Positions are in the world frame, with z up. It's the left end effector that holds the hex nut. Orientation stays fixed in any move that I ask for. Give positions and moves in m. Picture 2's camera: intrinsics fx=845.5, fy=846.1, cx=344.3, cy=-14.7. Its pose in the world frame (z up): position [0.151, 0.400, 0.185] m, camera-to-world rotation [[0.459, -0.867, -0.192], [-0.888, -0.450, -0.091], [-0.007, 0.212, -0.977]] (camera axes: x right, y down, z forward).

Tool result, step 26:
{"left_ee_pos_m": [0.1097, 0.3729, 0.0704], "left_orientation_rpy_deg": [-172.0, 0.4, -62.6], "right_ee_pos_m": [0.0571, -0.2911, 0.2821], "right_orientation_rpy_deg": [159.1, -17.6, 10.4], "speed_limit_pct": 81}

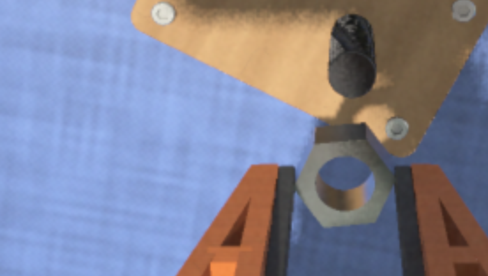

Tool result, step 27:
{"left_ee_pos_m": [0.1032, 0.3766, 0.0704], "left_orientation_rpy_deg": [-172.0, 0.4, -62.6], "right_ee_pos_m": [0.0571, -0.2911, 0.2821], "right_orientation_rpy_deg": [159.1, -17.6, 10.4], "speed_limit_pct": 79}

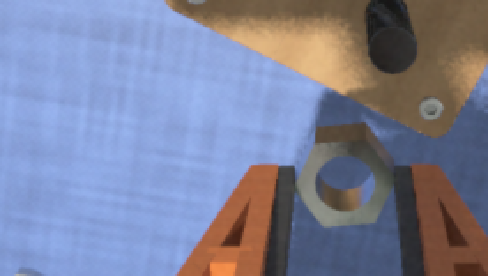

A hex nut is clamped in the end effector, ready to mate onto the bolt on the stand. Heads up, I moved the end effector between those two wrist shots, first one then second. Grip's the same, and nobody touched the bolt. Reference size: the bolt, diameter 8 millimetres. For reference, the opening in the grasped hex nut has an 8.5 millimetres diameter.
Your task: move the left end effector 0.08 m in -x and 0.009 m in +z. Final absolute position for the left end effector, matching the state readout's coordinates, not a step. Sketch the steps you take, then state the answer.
Now at [0.1032, 0.3766, 0.0704]
Move by [-0.0800, 0.0000, 0.0090]
x: 0.1032 - 0.0800 = 0.0232
y: 0.3766 + 0.0000 = 0.3766
z: 0.0704 + 0.0090 = 0.0794
So: [0.0232, 0.3766, 0.0794]
